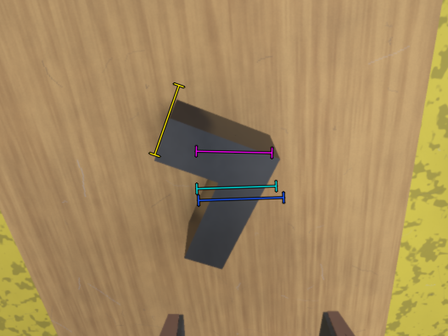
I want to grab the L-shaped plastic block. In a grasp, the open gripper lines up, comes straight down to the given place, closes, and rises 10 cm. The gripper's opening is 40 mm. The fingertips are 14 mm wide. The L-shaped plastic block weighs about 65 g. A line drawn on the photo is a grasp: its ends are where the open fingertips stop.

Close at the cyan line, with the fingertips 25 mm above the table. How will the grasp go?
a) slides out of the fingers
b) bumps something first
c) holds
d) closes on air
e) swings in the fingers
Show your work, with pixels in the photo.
Open fingertips: [196, 188] and [276, 186]
Way in: clear.
The fingers overlap it by 6 mm from their tips.
Width at the pads: 29 mm
Once gripped, the pads press on it about 15° from head-on.
Weight: about 65 g
Center of mass: [218, 179], 9 mm horizontally from the middle of where it's gripped
The pads can hold that.
Answer: c
